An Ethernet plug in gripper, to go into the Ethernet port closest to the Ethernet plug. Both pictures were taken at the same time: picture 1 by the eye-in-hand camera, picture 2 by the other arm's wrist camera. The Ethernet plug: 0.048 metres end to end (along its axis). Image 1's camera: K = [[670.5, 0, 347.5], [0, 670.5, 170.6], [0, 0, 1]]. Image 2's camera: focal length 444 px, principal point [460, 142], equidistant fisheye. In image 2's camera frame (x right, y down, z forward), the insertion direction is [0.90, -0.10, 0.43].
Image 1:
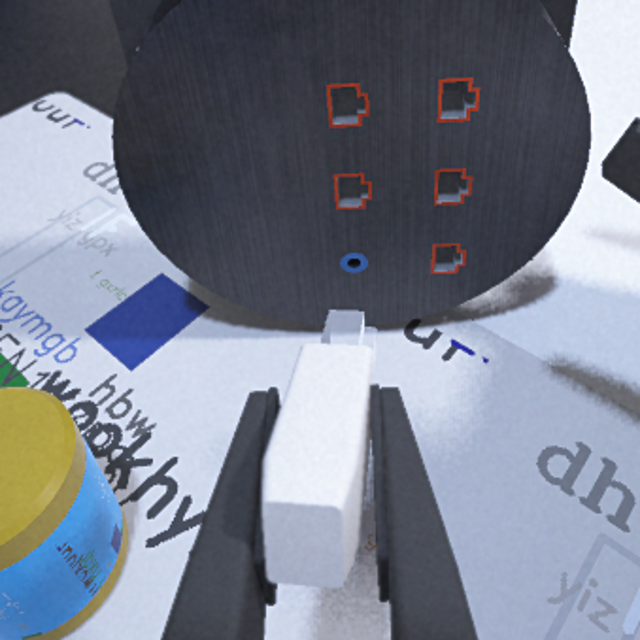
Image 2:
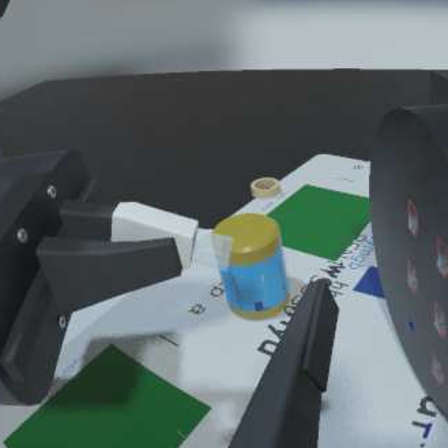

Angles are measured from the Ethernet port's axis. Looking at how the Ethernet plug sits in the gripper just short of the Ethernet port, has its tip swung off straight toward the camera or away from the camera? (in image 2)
Its tip has swung 6.4° away from the camera.
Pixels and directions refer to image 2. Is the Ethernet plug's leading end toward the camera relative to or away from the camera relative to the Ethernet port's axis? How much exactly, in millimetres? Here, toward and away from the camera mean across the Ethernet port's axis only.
Away, 2.2 mm
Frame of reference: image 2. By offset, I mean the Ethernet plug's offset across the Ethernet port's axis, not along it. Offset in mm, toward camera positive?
-2.2 mm
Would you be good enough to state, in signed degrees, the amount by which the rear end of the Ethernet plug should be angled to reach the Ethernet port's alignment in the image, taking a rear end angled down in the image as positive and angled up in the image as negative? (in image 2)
+20.9°
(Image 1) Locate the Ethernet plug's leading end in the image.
[347, 336]
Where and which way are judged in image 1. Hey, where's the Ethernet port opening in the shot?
[344, 105]
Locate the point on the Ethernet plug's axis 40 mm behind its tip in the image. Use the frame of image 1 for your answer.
[314, 495]
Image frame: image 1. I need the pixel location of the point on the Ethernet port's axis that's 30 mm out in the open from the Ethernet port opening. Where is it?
[345, 173]
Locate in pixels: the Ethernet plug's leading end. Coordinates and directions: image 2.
[230, 254]
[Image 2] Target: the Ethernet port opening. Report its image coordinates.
[412, 218]
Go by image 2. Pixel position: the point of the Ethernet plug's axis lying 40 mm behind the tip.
[134, 228]
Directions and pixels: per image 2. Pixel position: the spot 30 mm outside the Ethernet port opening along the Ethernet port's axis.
[342, 230]
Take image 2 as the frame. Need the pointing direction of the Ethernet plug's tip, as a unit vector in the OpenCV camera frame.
[0.86, 0.27, 0.44]
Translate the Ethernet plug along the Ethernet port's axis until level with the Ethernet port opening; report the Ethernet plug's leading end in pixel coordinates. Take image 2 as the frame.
[412, 226]
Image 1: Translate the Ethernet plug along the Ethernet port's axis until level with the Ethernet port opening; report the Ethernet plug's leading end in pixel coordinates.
[344, 116]
